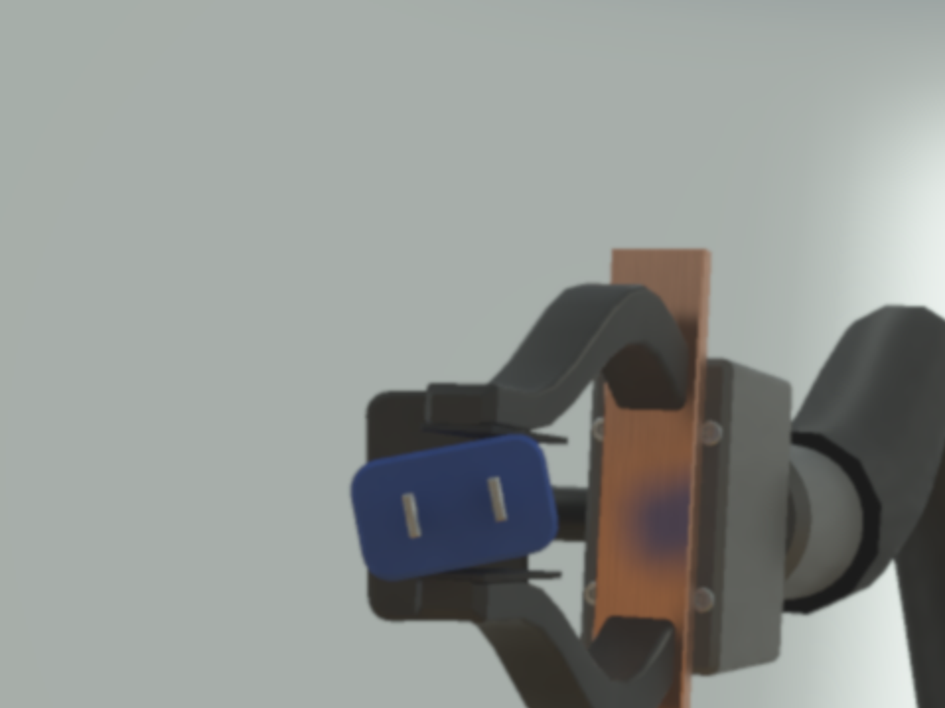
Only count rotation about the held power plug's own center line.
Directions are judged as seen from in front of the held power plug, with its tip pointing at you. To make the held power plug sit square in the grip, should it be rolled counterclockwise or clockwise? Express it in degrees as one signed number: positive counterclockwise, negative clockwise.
-14

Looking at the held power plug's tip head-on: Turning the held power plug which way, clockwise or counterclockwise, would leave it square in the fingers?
Clockwise

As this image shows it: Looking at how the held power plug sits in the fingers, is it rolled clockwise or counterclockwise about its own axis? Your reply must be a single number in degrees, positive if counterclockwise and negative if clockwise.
14

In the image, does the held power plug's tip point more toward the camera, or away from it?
Toward
